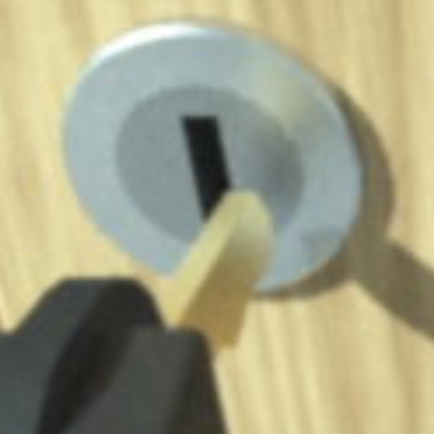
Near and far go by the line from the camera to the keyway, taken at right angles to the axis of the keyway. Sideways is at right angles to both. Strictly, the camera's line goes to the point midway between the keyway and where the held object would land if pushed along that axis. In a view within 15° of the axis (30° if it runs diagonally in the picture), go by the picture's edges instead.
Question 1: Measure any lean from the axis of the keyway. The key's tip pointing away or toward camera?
away
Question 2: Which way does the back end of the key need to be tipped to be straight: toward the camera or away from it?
The back end needs to be tipped away from the camera.
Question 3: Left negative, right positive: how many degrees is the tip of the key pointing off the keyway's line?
4°
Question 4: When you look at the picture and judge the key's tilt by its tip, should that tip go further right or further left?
The tip should go further left.
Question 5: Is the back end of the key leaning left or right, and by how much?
Left, 4°
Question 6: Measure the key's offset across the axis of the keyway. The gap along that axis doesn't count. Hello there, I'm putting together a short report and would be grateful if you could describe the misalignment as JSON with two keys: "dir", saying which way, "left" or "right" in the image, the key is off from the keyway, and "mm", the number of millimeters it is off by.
{"dir": "right", "mm": 5}
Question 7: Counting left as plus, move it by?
5 mm
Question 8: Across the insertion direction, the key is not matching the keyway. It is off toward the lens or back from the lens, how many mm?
Back from the lens, 1 mm.
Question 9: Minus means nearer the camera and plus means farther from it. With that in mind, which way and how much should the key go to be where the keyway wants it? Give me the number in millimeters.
-1 mm
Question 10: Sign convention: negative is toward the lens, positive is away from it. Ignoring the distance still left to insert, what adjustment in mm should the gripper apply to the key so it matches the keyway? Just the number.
-1
